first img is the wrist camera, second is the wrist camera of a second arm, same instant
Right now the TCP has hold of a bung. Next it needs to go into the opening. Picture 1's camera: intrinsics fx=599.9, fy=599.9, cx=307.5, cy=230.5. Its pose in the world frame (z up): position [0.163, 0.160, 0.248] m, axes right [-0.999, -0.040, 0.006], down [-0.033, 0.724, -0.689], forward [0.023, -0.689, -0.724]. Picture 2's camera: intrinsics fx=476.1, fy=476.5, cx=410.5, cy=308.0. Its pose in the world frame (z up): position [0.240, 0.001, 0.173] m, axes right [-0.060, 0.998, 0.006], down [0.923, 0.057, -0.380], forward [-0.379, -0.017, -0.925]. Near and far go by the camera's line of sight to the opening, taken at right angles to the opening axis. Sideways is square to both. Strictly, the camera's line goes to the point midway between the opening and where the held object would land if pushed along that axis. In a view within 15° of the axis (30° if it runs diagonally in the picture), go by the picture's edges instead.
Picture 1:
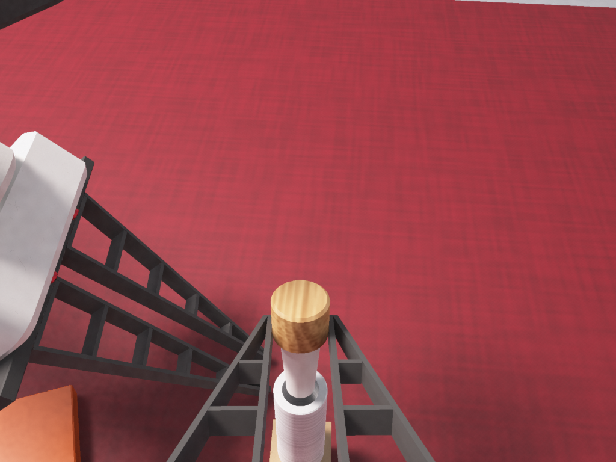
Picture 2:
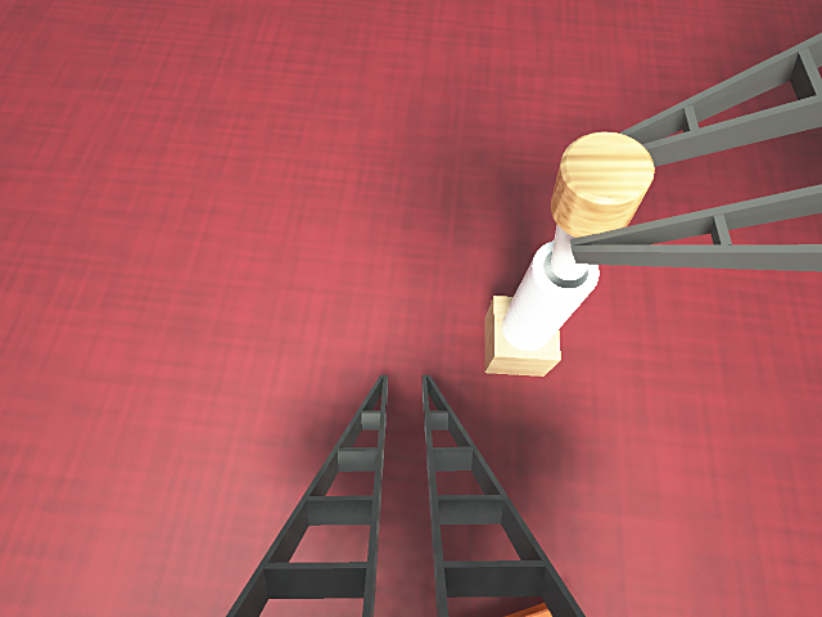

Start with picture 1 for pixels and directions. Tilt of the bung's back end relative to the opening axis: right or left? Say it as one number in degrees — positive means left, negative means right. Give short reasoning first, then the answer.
Tip at [300, 386]
30 mm back along its center line: [300, 333]
If it were straight, that would be at [300, 342]
The difference has a component of 0.3 px right
At about 2.91 px/mm, that's 0.3 / 2.91 = 0.1 mm
Its back end leans asin(0.1 / 30) = 0° that way
=> 0
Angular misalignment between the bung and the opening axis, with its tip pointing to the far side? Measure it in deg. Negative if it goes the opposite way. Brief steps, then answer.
If it were straight, the bung would be seen about 29° from end-on
It's seen about 36° from end-on
Its back end leans 36 - 29 = 7° to the far side, so its tip points to the near side
=> -7
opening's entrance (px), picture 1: [300, 389]
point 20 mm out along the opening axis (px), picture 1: [300, 361]
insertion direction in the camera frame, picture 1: [-0.01, 0.69, 0.72]
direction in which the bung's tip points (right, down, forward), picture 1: [-0.01, 0.78, 0.63]
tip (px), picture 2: [568, 264]
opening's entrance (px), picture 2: [566, 268]
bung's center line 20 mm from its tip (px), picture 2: [582, 229]
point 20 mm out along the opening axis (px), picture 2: [588, 234]
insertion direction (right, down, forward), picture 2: [-0.01, 0.38, 0.93]
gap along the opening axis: 2.4 mm
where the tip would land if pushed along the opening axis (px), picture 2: [566, 268]
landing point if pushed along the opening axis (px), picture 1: [300, 389]
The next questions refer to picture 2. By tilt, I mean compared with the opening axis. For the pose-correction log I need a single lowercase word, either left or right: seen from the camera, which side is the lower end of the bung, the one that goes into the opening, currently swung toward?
right
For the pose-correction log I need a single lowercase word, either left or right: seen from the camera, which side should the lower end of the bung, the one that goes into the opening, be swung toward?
left
